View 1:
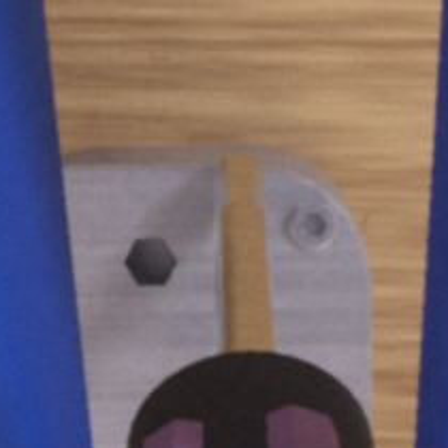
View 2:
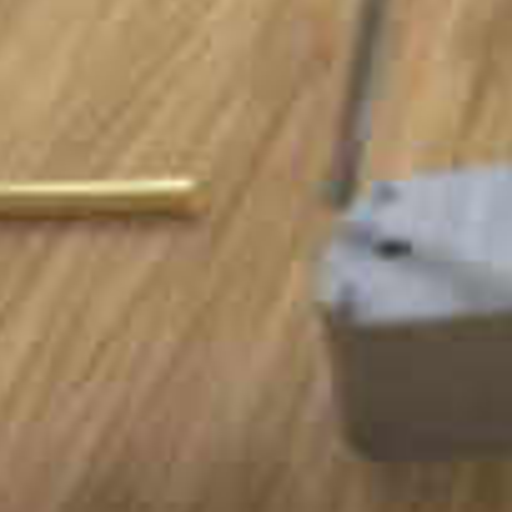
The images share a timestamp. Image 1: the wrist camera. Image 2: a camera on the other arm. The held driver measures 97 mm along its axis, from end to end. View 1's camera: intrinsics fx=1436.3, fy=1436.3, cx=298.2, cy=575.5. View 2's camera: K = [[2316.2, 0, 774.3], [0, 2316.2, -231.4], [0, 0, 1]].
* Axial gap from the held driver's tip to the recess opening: 2.6 mm
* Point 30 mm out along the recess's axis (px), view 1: [118, 327]
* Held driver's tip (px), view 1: [239, 172]

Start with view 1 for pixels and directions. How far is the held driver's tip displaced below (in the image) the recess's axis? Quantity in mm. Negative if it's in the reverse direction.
-8.3

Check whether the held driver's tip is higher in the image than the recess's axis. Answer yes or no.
Yes
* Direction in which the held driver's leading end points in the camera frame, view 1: [-0.05, -0.66, 0.75]
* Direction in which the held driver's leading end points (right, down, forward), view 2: [-0.22, 0.94, 0.26]
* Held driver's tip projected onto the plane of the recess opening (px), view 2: [340, 223]
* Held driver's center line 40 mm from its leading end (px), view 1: [249, 434]
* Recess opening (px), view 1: [150, 262]

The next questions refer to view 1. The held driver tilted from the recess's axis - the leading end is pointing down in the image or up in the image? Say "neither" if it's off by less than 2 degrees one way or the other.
Up

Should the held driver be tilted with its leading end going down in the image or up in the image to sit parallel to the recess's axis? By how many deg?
Down, 20 degrees
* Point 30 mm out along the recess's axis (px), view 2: [351, 32]
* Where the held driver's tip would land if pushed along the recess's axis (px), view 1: [240, 169]

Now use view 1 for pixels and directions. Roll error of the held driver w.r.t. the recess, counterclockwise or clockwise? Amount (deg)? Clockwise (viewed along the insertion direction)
Clockwise, 1 degree
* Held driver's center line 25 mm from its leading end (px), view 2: [371, 30]

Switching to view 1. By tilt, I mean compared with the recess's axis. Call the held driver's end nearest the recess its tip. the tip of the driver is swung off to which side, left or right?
left

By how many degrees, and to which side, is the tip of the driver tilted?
2° to the left
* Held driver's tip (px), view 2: [337, 205]

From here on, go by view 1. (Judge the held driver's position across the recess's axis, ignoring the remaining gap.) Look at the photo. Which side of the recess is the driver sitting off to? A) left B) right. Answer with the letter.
B

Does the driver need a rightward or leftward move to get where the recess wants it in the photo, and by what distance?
Leftward, 8.4 mm
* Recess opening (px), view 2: [392, 248]
